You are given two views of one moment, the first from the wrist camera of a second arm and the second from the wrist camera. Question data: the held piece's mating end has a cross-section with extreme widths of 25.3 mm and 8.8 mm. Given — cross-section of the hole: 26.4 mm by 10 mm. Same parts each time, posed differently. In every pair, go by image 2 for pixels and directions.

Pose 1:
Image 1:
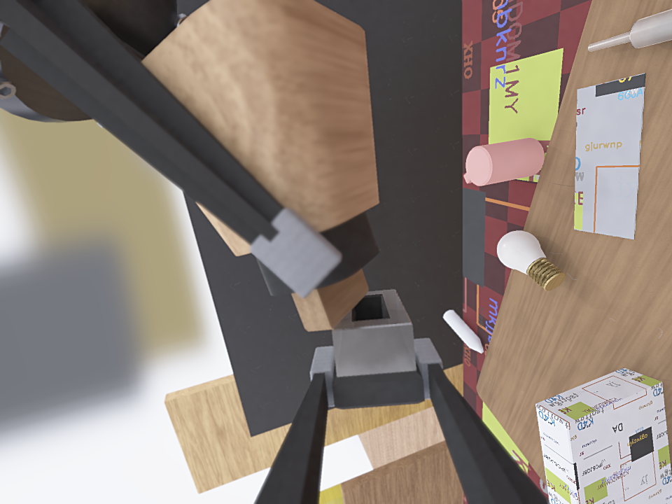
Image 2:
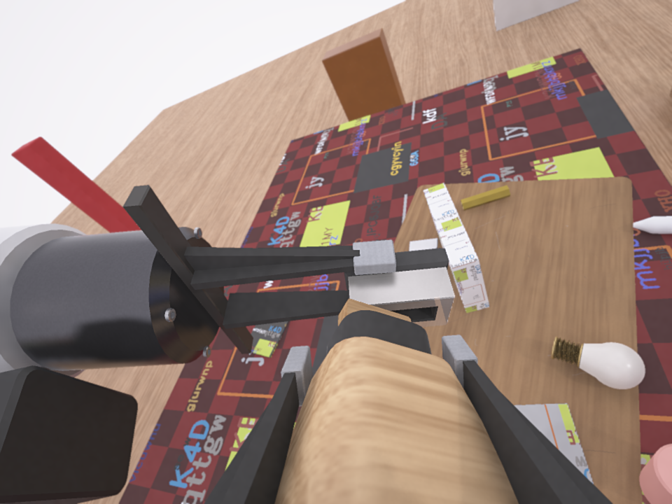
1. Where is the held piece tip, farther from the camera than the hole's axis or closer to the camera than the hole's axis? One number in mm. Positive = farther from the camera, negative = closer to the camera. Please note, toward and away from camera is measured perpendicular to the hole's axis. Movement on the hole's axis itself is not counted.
-9.6

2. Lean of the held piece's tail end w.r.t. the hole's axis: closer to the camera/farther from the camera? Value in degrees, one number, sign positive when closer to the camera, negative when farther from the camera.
14

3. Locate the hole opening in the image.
x=401, y=316

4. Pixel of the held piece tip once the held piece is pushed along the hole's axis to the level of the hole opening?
x=373, y=308

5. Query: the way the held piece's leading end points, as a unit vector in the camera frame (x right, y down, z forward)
[0.03, -0.60, 0.80]

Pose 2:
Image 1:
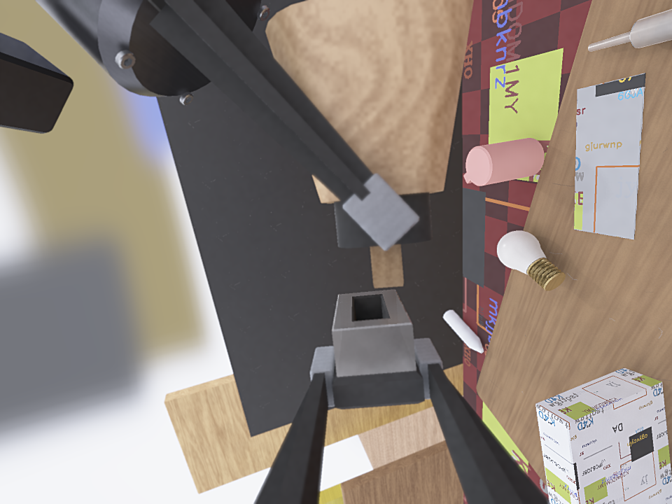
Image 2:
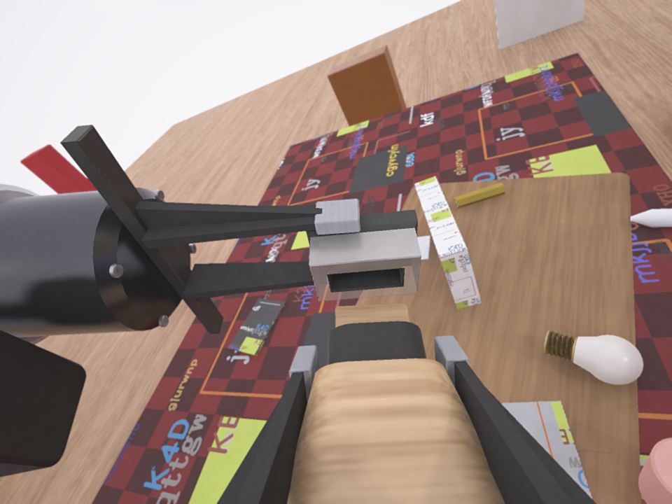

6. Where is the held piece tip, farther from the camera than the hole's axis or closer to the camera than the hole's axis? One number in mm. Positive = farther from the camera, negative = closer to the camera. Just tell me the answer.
7.0

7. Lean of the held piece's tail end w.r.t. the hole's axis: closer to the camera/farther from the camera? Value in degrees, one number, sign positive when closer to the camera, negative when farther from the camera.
0

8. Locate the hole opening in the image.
x=366, y=280

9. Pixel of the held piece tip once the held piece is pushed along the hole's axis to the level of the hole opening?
x=368, y=291

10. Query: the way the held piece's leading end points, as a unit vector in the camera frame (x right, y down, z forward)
[-0.03, -0.74, 0.68]
